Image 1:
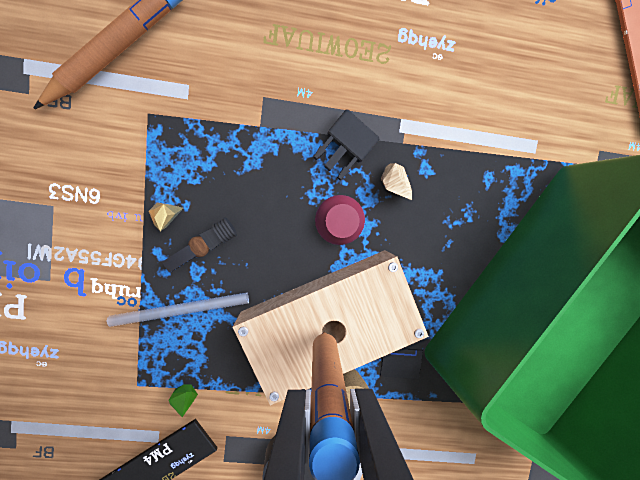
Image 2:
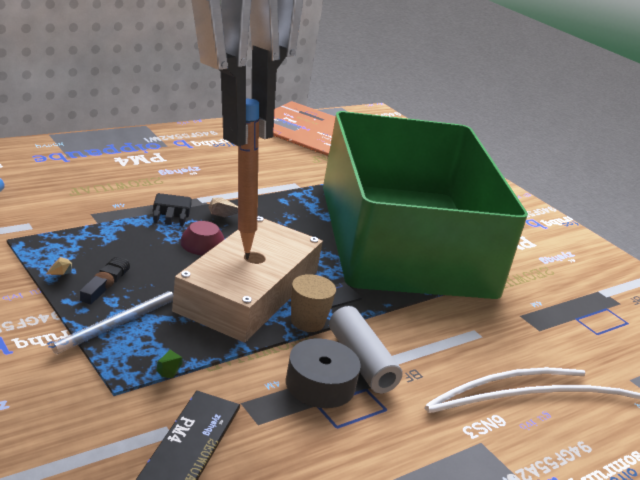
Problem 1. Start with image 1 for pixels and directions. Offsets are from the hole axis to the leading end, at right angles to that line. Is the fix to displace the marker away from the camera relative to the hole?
Yes

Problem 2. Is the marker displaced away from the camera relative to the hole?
No

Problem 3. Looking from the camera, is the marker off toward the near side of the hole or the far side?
Near side

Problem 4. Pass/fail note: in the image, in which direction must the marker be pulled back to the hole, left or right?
Right

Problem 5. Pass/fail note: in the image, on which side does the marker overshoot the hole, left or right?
Left

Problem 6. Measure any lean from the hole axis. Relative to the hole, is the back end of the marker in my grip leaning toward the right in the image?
No

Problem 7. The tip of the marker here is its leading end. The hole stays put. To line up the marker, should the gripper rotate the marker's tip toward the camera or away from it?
Rotate the tip 7° toward the camera.
